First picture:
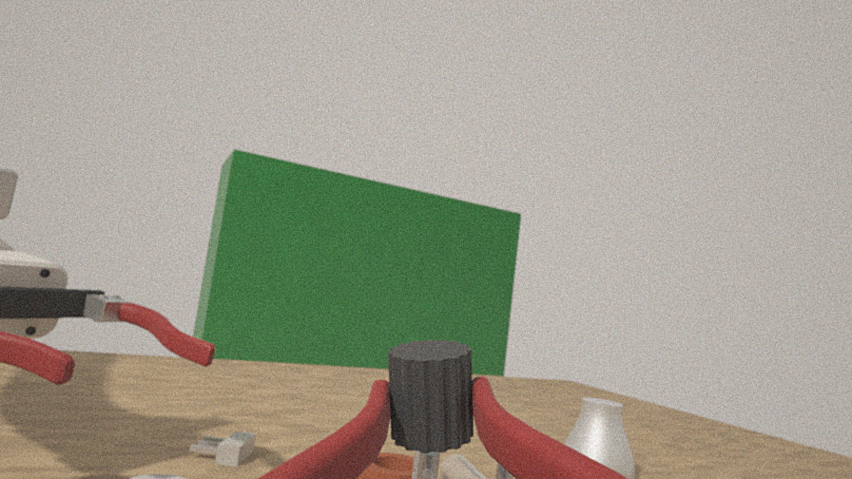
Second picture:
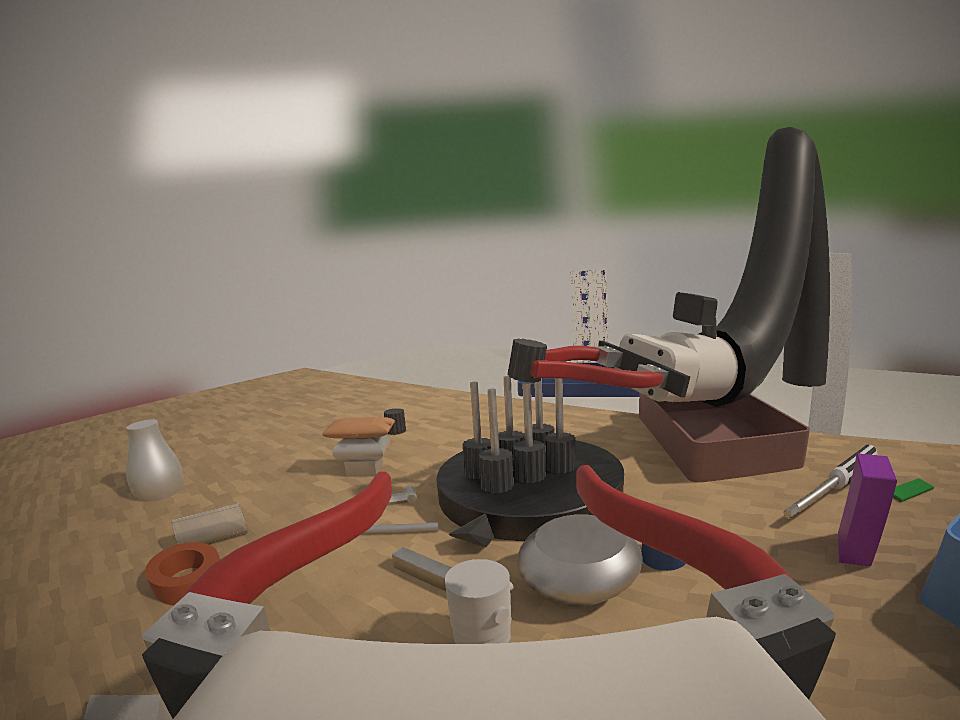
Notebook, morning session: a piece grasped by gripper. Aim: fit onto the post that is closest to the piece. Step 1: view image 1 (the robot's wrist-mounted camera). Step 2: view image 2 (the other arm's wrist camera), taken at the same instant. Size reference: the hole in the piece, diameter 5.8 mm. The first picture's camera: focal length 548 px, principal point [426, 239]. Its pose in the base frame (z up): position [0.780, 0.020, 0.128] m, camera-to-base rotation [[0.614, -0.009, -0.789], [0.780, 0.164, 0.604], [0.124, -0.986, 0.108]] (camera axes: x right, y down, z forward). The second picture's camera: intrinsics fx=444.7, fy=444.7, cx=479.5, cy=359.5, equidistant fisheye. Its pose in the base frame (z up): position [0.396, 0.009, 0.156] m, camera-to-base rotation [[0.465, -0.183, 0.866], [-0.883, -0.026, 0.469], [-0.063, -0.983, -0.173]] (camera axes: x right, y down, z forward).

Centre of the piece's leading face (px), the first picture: [432, 435]
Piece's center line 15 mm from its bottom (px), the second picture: [527, 355]
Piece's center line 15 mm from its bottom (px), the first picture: [430, 381]
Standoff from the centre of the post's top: 0.0042 m
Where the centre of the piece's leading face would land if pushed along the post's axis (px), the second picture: [524, 383]
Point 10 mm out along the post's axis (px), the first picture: [434, 414]
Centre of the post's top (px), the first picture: [430, 452]
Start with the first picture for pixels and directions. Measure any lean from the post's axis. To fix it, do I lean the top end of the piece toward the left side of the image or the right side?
Right side
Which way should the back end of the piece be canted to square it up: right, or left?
It should be canted right.
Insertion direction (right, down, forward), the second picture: [0.06, 0.98, 0.17]
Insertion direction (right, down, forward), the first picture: [-0.12, 0.99, -0.11]
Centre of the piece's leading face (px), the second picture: [524, 377]
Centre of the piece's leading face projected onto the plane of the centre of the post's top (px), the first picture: [430, 451]
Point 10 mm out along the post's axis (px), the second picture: [525, 368]
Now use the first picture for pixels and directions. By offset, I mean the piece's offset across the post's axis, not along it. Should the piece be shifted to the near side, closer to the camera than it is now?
Yes
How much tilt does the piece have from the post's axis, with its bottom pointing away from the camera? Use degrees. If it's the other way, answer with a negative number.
10
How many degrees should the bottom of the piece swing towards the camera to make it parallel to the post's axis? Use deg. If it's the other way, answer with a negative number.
10
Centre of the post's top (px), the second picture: [526, 383]
